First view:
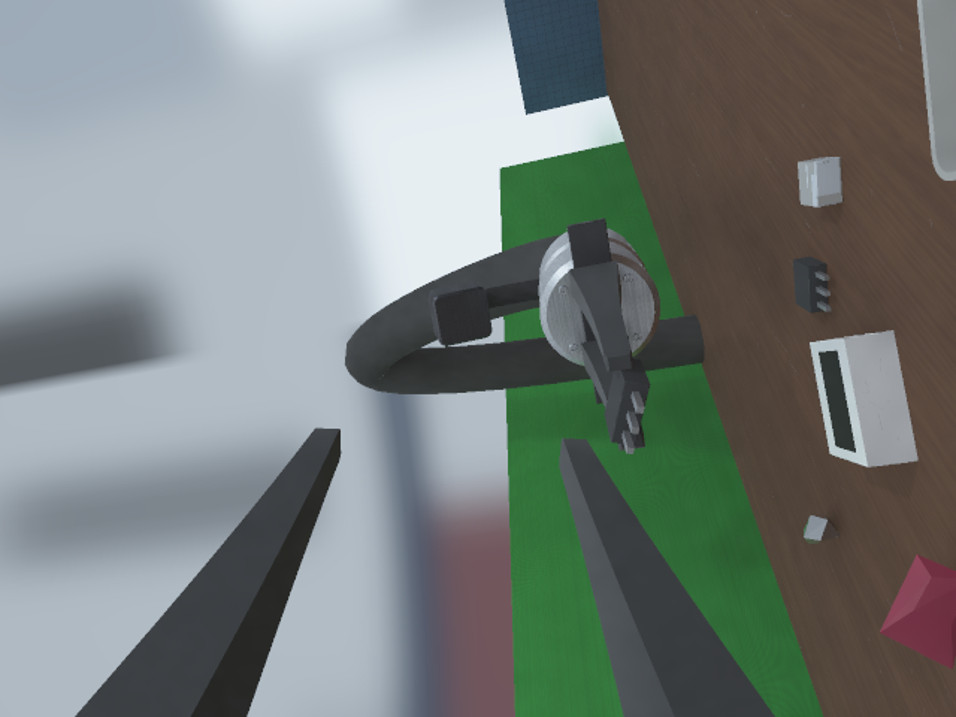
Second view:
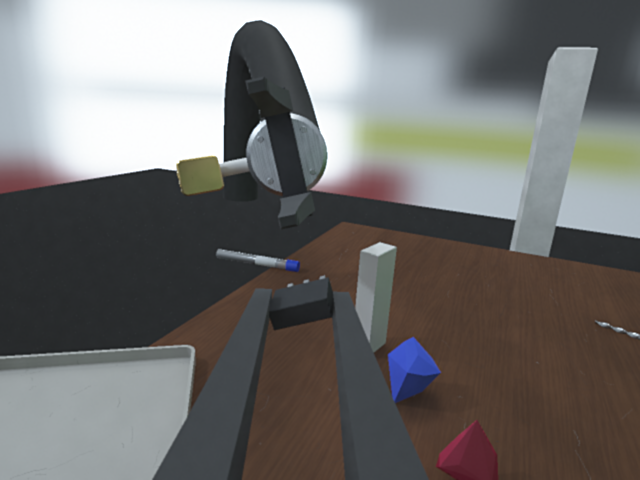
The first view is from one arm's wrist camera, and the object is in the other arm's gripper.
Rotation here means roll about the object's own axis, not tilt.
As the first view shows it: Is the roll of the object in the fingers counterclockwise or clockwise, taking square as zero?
Clockwise
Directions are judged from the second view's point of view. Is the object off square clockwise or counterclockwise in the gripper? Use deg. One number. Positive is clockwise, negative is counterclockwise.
-19
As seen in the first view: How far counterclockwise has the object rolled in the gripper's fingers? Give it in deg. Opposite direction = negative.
-19
